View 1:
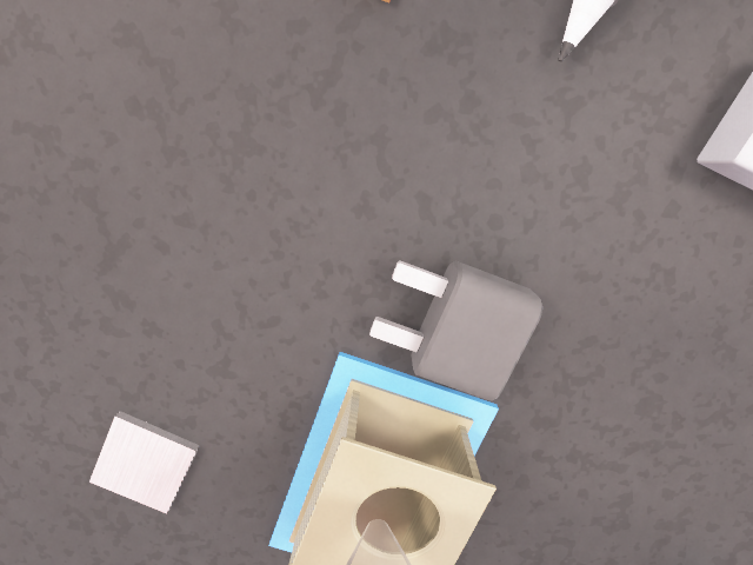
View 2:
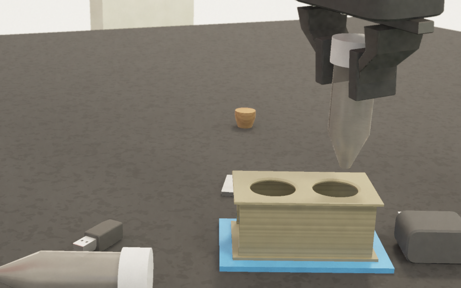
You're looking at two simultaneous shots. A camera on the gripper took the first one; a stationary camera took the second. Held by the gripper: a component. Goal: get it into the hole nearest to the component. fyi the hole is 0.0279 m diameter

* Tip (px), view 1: (377,527)
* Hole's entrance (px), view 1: (397,524)
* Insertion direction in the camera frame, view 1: [0.02, -0.29, 0.96]
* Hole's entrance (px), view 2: (335,187)
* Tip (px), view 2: (344,166)
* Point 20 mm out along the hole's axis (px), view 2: (337,156)
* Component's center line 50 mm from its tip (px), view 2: (353,88)
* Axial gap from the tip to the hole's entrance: 10 mm
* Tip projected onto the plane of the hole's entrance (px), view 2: (343,182)
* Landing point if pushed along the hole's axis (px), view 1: (378,500)
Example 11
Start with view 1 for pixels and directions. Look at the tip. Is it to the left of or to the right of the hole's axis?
Left
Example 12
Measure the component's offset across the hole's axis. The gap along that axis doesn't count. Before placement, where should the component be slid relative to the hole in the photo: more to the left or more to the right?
It should be slid more to the right.
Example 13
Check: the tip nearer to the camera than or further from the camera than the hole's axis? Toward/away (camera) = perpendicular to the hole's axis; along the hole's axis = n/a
Nearer
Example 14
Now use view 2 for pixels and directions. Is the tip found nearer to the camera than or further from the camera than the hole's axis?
Further
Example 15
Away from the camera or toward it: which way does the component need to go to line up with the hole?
toward
